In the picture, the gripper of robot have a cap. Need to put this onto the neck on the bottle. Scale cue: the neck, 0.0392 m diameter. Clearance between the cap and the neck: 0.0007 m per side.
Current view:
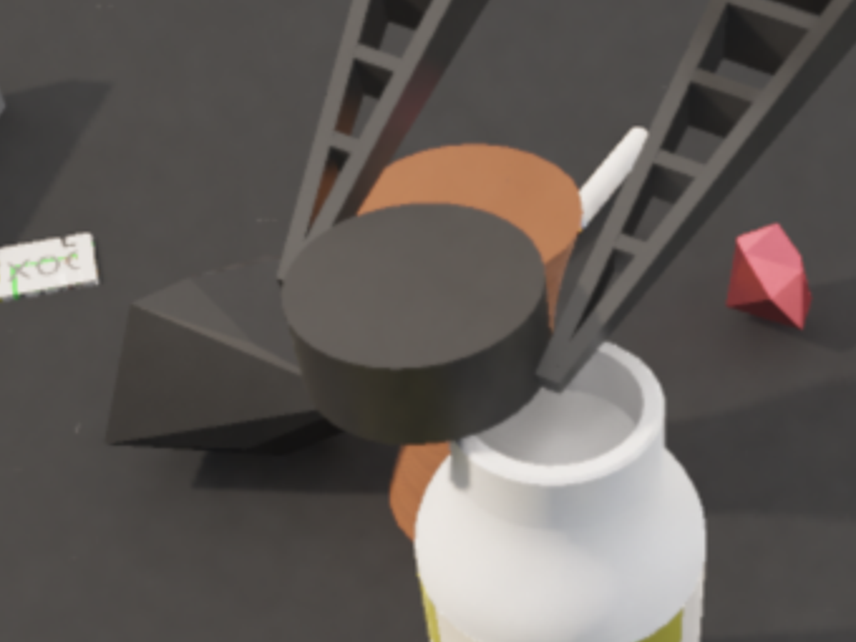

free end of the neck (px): [554, 402]
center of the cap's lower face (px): [428, 359]
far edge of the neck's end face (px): [545, 334]
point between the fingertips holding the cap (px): [417, 336]
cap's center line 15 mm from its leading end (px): [416, 293]
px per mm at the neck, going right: 5.6
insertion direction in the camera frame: [-0.03, 0.64, 0.76]
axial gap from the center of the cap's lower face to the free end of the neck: 1.9 mm
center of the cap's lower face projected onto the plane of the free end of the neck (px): [430, 367]
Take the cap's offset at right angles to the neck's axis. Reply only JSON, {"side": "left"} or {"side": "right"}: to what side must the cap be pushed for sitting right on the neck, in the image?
{"side": "right"}
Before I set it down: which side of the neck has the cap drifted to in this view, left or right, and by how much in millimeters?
Left, 21.7 millimeters
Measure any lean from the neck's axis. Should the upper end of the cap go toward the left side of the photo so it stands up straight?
No
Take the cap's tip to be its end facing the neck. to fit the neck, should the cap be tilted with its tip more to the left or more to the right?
left
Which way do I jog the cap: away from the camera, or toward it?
toward
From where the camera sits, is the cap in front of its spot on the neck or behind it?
behind
